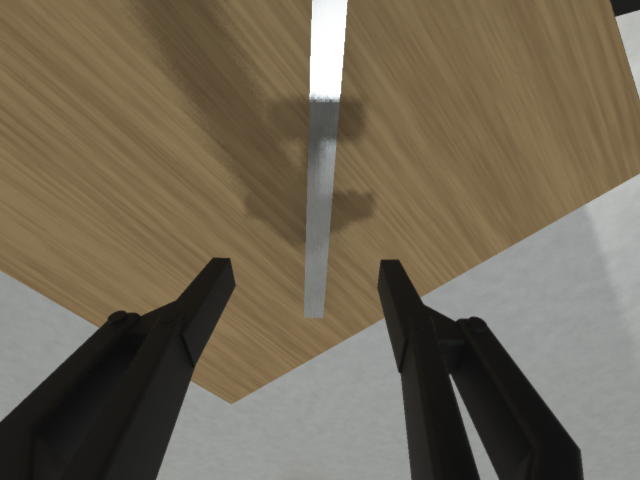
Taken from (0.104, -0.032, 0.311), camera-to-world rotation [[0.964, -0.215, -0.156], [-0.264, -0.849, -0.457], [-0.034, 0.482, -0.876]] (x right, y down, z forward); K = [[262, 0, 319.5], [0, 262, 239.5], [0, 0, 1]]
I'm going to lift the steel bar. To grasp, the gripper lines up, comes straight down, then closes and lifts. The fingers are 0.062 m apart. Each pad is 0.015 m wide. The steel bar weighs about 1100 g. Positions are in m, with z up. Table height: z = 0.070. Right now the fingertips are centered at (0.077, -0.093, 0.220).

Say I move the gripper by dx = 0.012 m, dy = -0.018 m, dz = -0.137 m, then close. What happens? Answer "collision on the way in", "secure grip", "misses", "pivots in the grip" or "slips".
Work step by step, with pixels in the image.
Open fingertips: (302, 196) and (370, 196)
Their height above the table: 0.013 m
Way in: clear.
The fingers overlap it by 0.010 m from their tips.
Width at the pads: 0.022 m
Once gripped, the pads press on it head-on.
Weight: about 1100 g
Center of mass: (319, 197), 0.002 m horizontally from the middle of where it's gripped
The pads can hold that.
Answer: secure grip
